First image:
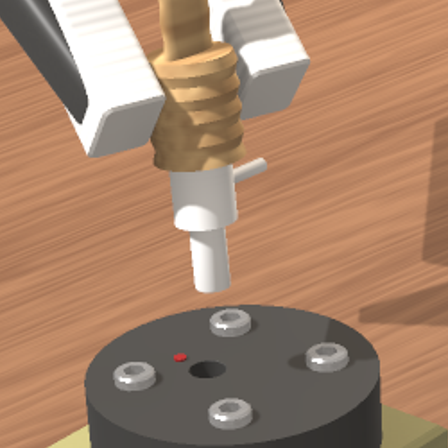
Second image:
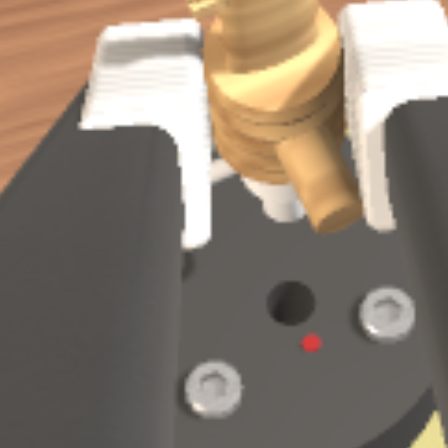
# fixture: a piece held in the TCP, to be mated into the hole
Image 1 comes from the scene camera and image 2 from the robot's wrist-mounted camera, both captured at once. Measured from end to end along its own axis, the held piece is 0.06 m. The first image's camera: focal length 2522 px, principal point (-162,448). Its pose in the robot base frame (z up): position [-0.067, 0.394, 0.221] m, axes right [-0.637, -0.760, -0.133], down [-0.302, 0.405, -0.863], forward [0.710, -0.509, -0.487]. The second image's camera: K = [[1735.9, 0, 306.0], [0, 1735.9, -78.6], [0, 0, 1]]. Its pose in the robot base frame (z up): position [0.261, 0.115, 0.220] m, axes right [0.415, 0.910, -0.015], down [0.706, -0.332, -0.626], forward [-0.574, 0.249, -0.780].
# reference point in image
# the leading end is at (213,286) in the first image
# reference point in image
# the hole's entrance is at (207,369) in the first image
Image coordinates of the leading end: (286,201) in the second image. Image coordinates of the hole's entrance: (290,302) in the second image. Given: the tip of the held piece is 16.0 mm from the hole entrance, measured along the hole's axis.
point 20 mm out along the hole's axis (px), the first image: (199,252)
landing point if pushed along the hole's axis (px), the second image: (289,269)
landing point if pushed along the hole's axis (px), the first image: (219,380)
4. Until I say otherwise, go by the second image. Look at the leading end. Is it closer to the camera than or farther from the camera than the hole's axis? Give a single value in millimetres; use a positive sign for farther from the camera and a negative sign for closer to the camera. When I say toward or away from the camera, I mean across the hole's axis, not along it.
4.3
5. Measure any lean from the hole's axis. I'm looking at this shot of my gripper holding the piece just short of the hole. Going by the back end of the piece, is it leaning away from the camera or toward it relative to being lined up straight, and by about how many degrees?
Toward the camera, 7°
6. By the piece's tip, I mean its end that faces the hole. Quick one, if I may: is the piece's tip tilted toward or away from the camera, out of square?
Away
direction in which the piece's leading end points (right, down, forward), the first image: [0.15, 0.91, 0.38]
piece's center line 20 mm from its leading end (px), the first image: (199,158)
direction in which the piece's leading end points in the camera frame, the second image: [0.02, 0.53, 0.85]
